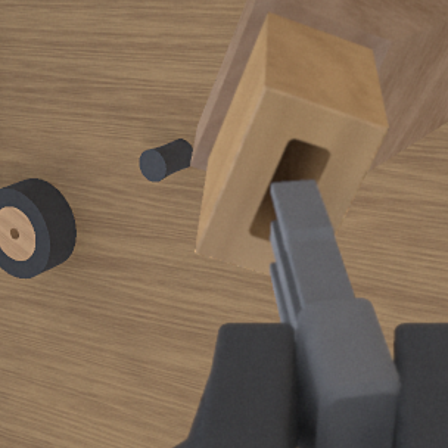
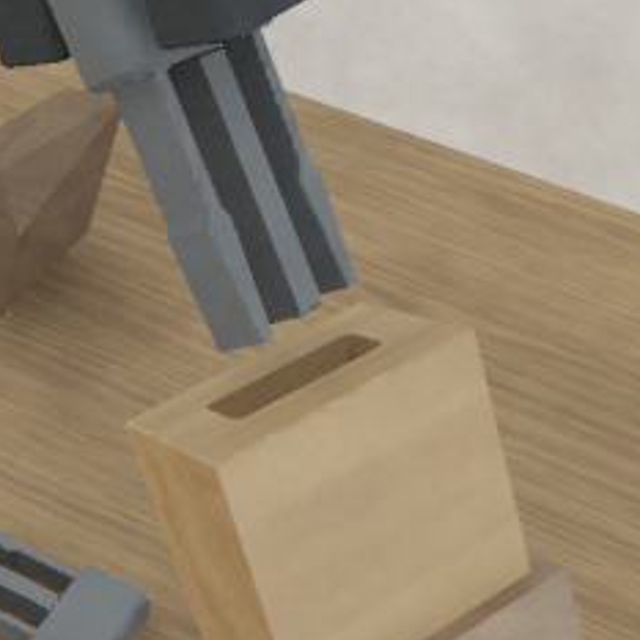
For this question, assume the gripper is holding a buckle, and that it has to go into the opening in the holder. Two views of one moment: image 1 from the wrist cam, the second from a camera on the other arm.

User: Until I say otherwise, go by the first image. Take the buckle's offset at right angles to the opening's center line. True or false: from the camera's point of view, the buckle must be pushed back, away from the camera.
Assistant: False
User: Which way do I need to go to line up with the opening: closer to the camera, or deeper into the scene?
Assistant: Closer to the camera.
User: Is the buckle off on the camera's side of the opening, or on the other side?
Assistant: the other side
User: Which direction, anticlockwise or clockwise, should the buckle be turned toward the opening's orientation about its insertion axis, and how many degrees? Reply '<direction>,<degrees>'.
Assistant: clockwise,19.8
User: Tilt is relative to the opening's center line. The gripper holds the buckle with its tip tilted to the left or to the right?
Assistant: The tip is tilted to the left.
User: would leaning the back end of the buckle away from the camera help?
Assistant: no
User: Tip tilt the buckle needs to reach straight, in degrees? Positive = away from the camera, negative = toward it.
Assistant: +3.2°
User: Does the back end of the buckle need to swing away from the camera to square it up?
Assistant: No
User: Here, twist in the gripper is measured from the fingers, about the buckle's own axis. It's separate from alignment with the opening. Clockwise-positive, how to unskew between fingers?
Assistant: -3.4°
